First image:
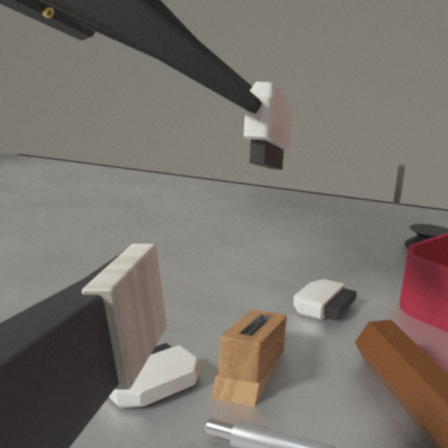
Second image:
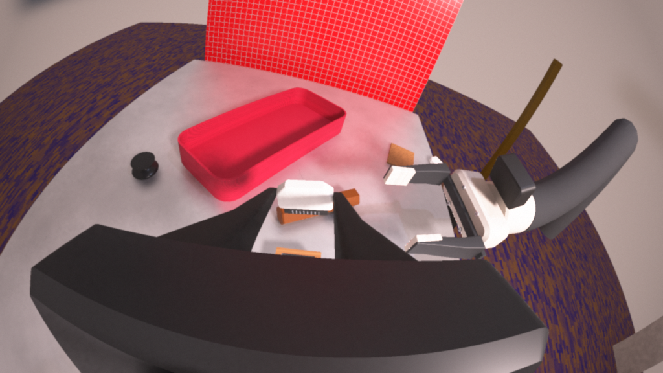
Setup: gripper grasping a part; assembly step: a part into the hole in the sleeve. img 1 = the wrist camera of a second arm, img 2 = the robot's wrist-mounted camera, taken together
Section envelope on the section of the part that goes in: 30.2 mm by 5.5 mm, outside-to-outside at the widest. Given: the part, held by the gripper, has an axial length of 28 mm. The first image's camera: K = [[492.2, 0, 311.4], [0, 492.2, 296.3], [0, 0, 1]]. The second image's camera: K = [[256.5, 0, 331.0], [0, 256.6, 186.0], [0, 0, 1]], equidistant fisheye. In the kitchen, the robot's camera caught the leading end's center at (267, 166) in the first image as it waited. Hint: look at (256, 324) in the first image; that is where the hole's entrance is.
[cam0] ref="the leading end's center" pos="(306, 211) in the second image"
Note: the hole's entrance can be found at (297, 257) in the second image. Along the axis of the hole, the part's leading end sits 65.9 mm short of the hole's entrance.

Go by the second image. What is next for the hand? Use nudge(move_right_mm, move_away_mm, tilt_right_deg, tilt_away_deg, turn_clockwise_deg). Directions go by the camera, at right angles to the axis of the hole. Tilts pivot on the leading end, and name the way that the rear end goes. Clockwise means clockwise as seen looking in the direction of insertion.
nudge(-7.7, 0.1, 3, 2, 2)
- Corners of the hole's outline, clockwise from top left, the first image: (238, 333), (260, 314), (272, 316), (252, 335)
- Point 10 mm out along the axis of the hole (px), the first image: (258, 302)
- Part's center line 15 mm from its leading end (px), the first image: (269, 125)
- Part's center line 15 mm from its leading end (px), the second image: (305, 197)
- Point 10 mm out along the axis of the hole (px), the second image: (297, 252)
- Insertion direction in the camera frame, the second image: [-0.08, 0.71, 0.70]
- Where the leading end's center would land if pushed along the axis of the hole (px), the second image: (306, 257)
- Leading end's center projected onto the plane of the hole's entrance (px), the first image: (253, 329)
